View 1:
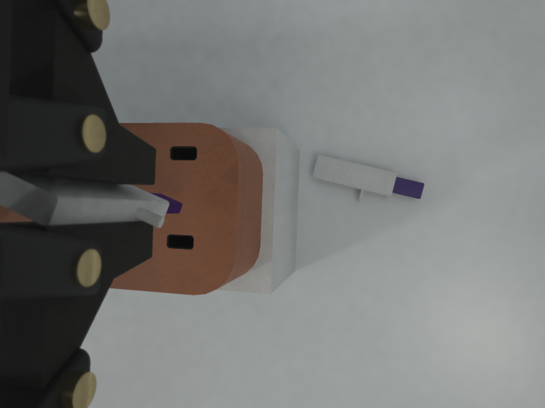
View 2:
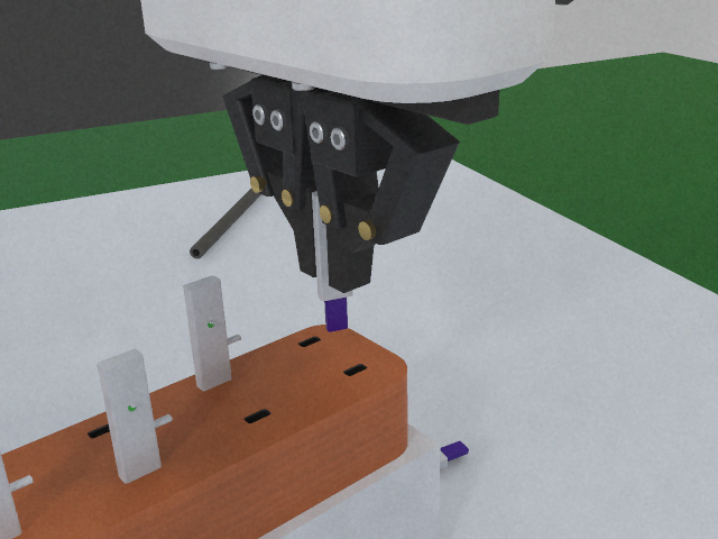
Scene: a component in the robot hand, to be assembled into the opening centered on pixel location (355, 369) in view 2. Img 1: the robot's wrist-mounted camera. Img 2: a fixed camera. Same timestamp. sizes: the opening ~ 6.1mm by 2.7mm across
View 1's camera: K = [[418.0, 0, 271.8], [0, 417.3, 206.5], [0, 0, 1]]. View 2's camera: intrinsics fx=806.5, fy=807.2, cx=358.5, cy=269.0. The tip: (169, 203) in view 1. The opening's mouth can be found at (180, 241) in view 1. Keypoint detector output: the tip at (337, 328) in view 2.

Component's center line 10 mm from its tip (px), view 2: (335, 296)
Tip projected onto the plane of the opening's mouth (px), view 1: (186, 204)
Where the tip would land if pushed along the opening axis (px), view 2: (338, 355)
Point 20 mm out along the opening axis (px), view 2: (352, 304)
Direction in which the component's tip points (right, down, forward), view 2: [0.03, 0.91, 0.42]
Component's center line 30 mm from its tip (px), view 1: (77, 200)
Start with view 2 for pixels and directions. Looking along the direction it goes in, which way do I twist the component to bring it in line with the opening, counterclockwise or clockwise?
Twist it 20° counterclockwise.
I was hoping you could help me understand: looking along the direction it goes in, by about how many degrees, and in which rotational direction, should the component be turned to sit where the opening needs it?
20° counterclockwise
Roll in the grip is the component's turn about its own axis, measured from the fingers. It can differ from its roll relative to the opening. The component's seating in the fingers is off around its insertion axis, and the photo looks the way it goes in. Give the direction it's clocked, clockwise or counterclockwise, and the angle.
clockwise, 20°
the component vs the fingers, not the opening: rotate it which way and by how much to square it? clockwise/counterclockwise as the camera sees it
counterclockwise, 20°
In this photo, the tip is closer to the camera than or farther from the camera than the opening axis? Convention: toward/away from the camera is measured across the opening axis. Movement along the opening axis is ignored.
Farther
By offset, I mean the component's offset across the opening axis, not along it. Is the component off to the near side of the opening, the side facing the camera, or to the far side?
far
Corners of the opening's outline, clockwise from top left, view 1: (168, 235), (192, 236), (192, 248), (167, 246)
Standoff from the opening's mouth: 0.88 cm
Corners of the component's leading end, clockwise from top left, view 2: (325, 328), (345, 324), (348, 328), (328, 332)
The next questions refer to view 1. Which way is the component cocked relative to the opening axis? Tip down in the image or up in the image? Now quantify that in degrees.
0 degrees
